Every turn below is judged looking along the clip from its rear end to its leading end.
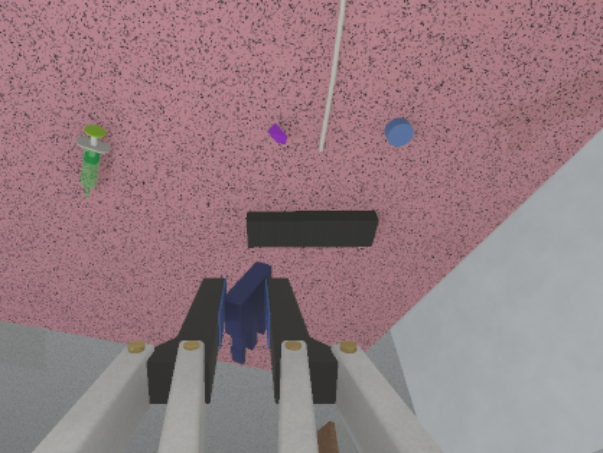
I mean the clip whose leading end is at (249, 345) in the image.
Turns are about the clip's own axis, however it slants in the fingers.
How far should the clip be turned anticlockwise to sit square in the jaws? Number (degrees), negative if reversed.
27.6
